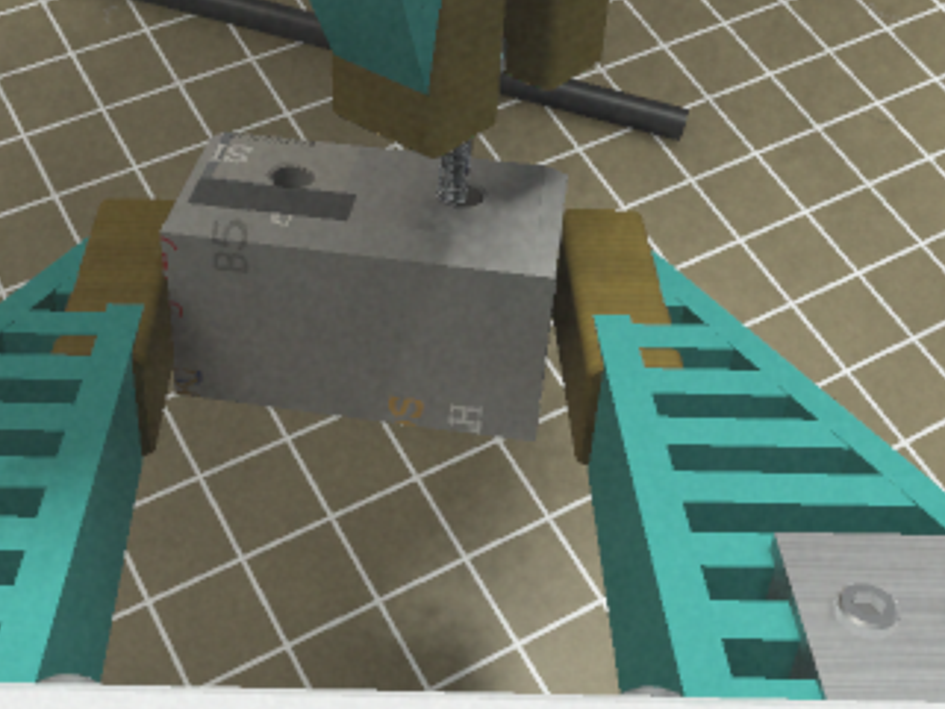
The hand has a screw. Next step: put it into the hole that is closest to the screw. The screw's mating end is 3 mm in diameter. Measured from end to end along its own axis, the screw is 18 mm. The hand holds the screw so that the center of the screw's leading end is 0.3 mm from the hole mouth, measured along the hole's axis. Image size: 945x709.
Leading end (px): [451, 196]
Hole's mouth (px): [461, 193]
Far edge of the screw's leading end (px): [452, 186]
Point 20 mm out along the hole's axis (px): [472, 5]
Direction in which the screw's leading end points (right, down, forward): [-0.04, 0.74, 0.68]
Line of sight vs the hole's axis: 57°
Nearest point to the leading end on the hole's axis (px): [461, 190]
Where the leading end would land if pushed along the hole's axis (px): [451, 198]

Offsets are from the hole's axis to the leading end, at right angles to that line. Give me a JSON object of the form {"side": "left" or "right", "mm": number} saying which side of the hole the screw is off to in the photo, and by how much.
{"side": "left", "mm": 0.9}

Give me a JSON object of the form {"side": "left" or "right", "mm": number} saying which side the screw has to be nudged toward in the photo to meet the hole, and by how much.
{"side": "right", "mm": 0.9}

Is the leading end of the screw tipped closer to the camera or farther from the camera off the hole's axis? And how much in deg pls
Farther, 6°

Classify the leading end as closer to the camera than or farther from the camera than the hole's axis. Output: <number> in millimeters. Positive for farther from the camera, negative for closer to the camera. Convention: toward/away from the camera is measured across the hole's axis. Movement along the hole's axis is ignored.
-1.0

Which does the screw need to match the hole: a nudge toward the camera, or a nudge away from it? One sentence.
It needs a nudge away from the camera.
